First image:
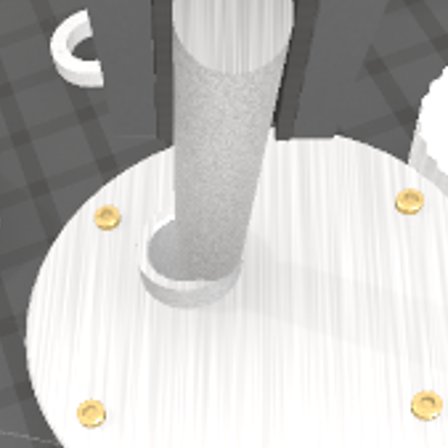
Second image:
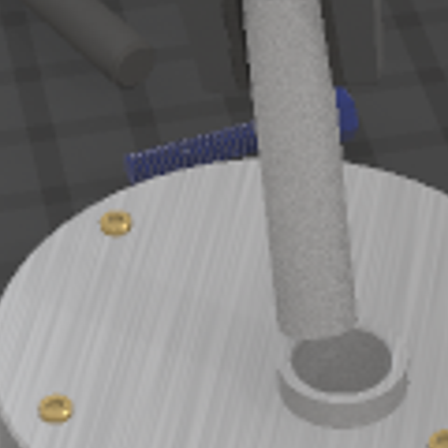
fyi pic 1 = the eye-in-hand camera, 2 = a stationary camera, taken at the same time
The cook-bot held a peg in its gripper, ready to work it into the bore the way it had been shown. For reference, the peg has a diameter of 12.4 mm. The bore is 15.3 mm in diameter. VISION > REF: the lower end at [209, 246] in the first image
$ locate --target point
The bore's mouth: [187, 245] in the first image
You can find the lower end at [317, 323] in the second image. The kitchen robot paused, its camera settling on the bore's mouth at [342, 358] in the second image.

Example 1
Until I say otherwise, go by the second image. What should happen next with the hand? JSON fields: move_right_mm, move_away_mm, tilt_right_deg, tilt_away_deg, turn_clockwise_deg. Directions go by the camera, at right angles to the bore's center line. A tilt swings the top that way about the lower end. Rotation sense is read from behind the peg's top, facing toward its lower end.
{"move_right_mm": 3.8, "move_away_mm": -4.2, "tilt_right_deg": 5, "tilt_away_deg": -19, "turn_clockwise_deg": 0}
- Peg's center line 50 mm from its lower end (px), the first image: [229, 44]
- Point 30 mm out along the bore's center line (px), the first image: [165, 97]
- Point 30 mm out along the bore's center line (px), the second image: [341, 208]
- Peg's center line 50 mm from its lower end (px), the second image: [285, 14]
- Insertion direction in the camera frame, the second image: [-0.01, 0.80, 0.60]
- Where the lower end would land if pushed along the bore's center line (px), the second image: [317, 340]
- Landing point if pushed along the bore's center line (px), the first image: [210, 260]
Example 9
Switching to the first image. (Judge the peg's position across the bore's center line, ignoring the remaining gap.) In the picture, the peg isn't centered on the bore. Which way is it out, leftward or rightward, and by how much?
Rightward, 4 mm
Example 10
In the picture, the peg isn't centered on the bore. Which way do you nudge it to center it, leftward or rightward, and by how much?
Leftward, 4 mm
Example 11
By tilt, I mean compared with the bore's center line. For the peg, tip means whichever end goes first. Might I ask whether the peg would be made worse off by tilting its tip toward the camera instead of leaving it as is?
No
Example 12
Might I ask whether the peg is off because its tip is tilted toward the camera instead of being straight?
No
